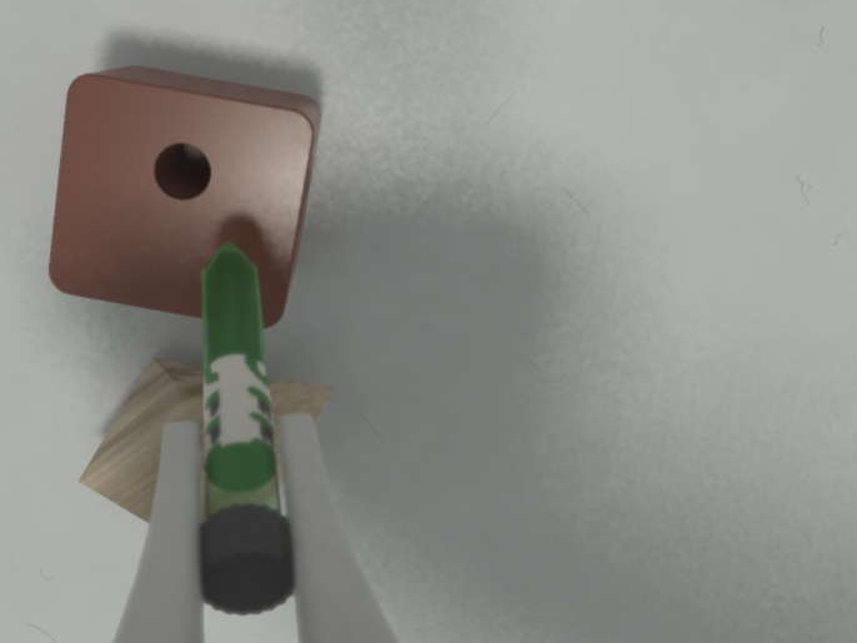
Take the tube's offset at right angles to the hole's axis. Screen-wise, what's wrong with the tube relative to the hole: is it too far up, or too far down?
It's too far down on the screen.
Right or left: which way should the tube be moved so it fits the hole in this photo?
left
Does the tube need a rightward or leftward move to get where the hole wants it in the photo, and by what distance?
Leftward, 10.2 mm
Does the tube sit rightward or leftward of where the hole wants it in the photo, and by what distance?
Rightward, 10.2 mm
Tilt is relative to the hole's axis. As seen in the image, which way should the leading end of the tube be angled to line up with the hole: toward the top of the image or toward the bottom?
bottom
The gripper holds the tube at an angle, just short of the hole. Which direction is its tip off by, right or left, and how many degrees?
Left, 8 degrees
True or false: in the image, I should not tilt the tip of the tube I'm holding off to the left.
True
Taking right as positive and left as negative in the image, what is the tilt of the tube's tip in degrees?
-8°
